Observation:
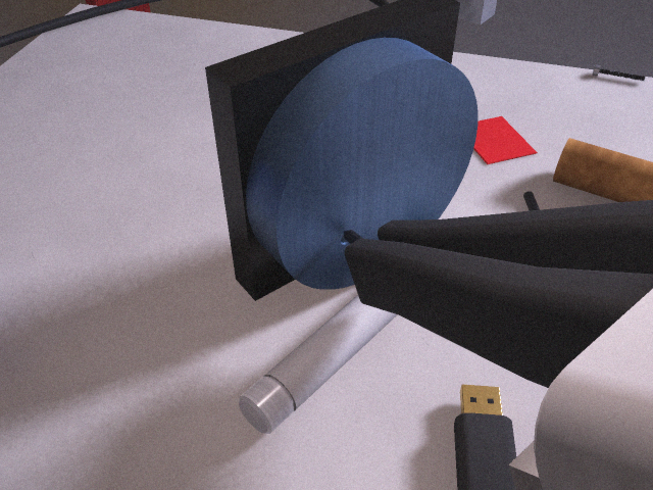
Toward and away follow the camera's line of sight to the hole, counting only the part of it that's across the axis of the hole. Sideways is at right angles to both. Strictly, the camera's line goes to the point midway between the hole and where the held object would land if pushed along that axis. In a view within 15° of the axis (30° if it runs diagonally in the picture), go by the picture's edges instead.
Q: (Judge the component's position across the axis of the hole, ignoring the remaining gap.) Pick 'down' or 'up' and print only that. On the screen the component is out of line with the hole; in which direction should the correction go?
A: down
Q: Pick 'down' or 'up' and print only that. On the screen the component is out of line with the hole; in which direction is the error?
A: up
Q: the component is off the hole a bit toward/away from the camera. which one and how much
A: toward, 3.8 mm
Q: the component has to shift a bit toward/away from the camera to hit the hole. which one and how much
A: away, 3.8 mm
